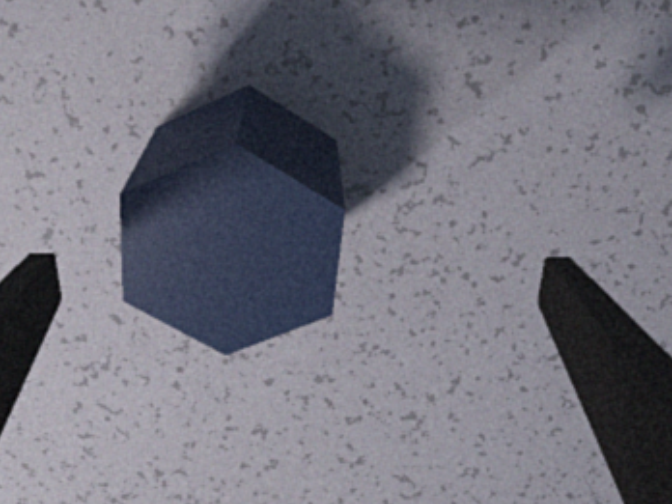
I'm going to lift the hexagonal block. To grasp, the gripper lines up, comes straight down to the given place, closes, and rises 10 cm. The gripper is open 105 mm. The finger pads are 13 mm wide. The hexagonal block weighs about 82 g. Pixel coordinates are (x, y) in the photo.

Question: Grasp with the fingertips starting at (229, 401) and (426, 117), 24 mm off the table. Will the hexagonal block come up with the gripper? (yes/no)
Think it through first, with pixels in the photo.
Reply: Way in: clear.
The fingers overlap it by 15 mm from their tips.
They meet a corner or a slope.
That's too steep for friction to hold.
Answer: no
